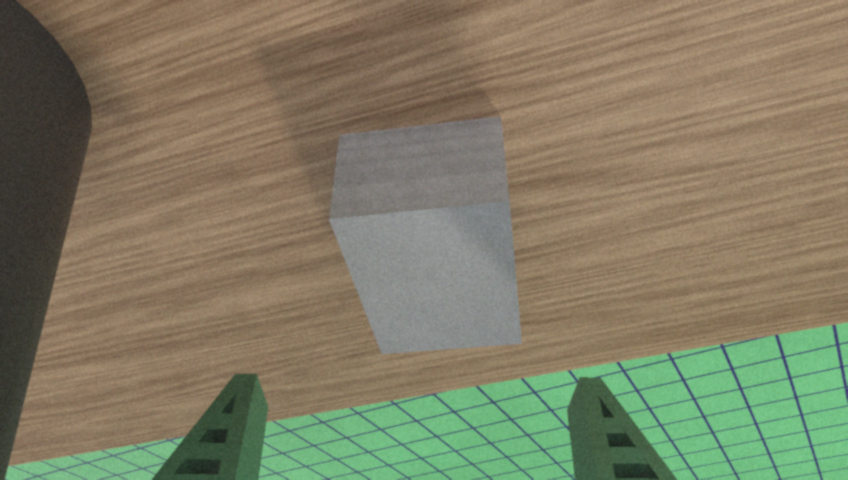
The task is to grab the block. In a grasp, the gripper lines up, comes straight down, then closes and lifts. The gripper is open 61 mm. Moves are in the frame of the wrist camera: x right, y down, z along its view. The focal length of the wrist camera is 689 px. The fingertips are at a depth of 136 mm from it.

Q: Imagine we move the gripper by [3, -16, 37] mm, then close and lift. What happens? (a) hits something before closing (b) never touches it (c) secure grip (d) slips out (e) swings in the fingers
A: c

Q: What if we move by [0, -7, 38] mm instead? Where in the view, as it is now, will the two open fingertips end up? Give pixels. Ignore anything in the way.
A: [298, 330] and [540, 333]

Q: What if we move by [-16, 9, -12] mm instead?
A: [159, 456] and [501, 459]

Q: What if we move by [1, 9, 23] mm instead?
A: [292, 405] and [556, 408]

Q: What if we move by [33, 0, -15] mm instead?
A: [431, 410] and [780, 414]

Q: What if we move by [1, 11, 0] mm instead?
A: [269, 446] and [579, 449]

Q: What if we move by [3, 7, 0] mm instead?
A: [277, 426] and [587, 429]
